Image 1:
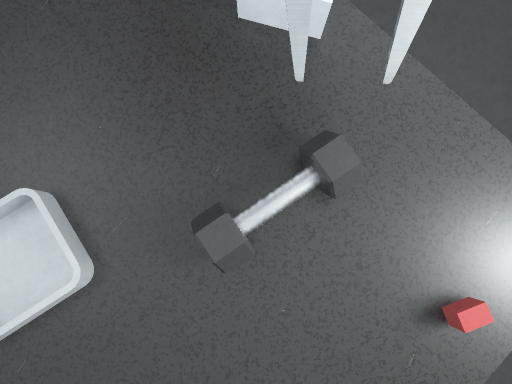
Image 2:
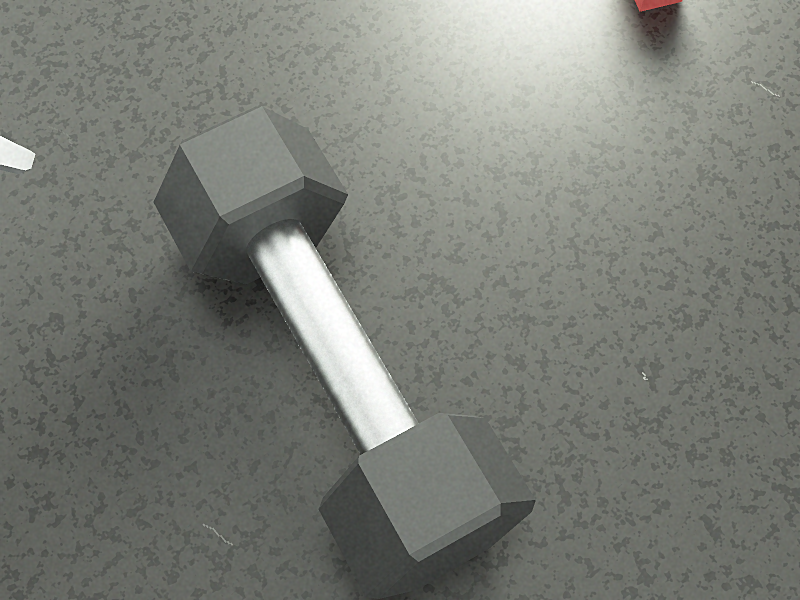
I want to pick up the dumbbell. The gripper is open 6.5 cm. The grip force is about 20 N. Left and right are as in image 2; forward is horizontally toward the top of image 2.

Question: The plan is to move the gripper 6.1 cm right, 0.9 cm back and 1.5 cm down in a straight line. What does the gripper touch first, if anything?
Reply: Nothing
